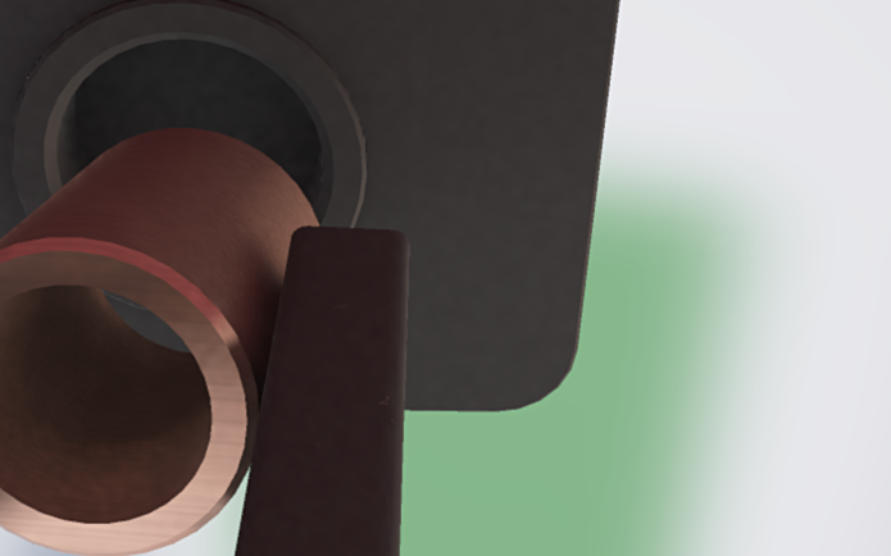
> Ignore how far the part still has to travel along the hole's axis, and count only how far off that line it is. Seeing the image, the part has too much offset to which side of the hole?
The right

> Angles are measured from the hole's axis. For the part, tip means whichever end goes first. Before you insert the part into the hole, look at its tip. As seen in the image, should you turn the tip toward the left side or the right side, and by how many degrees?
The left side, 10 degrees

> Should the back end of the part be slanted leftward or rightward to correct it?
It should be slanted rightward.

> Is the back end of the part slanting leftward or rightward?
It slants leftward.

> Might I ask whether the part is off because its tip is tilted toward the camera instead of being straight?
No

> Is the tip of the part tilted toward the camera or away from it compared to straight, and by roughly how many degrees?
Away from the camera, 8°

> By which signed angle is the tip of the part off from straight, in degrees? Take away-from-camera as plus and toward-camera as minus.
+8°

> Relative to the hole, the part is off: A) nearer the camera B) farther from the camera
B

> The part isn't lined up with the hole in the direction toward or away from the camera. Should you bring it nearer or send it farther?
Nearer

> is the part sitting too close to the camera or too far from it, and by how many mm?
too far from the camera, 1.4 mm
